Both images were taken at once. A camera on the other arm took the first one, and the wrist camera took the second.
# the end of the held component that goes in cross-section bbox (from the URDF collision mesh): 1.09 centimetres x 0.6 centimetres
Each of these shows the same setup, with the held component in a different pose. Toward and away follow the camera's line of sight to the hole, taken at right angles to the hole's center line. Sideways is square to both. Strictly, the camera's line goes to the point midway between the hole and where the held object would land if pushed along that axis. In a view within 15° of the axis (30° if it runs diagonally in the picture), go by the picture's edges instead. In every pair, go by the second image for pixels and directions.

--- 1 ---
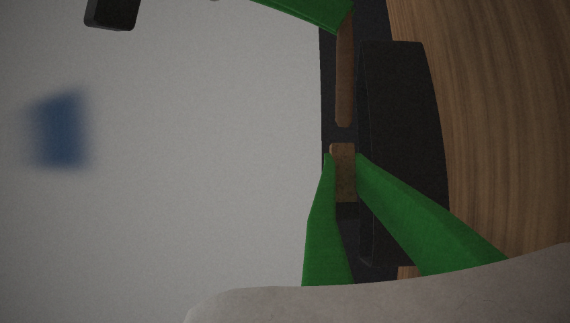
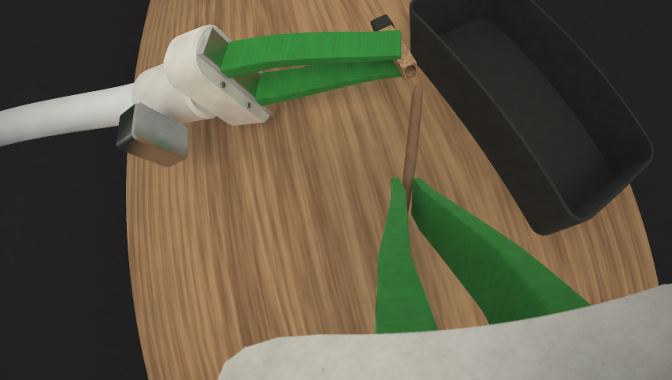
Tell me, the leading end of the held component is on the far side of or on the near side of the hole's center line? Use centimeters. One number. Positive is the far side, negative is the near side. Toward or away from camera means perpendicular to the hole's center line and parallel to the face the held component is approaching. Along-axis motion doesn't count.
0.14
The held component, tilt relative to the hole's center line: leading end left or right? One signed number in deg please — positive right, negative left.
30
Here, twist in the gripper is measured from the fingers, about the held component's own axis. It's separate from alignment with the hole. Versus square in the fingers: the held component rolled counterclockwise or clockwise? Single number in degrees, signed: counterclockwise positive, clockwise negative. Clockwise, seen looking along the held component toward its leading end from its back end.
1
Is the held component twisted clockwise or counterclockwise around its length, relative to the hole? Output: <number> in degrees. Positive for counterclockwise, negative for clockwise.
-17
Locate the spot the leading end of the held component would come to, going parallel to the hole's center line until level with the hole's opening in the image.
[409, 73]
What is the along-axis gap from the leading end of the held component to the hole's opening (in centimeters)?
1.15

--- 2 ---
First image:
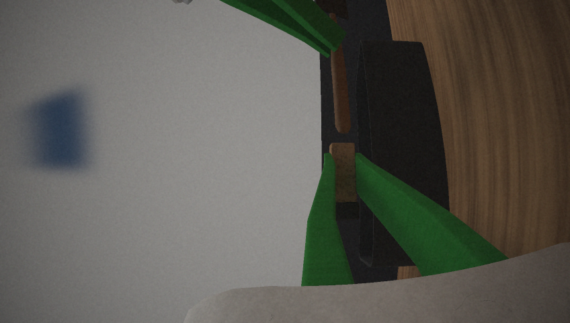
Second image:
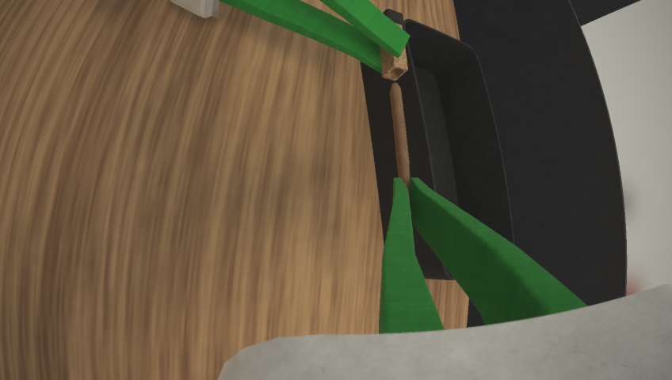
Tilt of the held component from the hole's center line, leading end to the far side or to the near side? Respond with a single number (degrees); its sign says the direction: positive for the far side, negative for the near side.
-1
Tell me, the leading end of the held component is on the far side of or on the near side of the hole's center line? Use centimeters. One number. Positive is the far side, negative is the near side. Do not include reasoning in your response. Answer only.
0.12
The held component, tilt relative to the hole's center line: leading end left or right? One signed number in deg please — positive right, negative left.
-2
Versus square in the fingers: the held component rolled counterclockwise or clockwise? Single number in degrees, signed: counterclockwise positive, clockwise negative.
1
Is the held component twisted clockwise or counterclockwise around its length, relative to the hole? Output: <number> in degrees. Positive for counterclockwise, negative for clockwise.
26
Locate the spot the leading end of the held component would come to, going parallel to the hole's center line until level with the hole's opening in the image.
[393, 74]
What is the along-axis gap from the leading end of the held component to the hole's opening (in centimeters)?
0.77

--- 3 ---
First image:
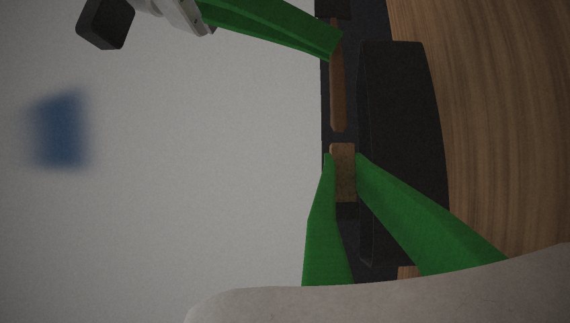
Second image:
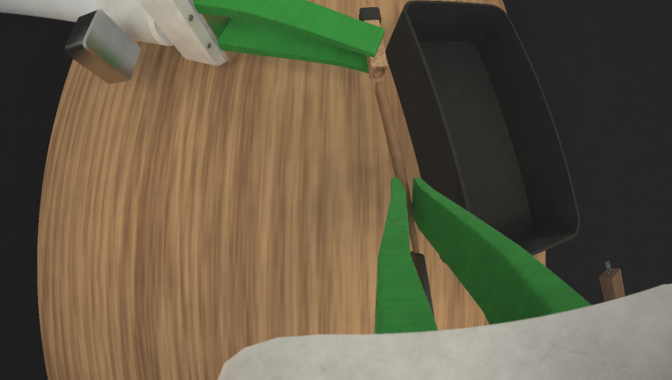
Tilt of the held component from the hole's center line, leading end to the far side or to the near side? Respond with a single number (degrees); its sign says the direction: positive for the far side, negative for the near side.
-4
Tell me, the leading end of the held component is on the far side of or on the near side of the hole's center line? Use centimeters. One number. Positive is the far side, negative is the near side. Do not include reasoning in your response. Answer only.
-0.17
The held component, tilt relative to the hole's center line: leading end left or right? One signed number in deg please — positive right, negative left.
-5
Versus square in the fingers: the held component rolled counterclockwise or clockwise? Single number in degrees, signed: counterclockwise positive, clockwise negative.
2
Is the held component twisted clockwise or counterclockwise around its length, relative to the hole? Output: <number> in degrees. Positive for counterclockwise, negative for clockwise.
3
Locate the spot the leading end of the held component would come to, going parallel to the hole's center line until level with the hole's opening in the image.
[376, 71]
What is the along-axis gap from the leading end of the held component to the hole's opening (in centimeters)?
0.83

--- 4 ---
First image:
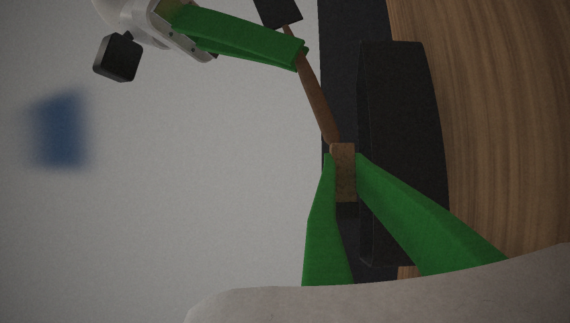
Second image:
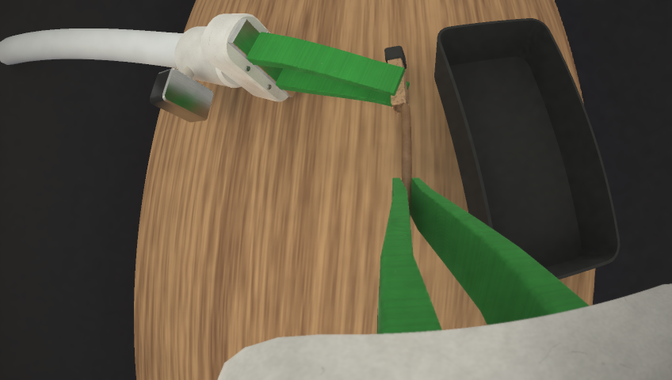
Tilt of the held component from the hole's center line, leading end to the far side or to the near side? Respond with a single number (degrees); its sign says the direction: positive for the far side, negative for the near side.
19
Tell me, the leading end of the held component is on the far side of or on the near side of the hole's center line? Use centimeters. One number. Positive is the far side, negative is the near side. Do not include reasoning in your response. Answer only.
-0.44
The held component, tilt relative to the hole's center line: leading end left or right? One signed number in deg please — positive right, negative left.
3
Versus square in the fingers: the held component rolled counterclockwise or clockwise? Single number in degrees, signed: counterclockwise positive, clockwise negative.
9
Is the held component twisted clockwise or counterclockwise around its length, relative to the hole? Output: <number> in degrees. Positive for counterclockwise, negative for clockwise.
-9
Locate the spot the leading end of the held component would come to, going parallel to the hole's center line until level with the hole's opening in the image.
[405, 105]
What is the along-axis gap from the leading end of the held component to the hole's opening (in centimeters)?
0.12
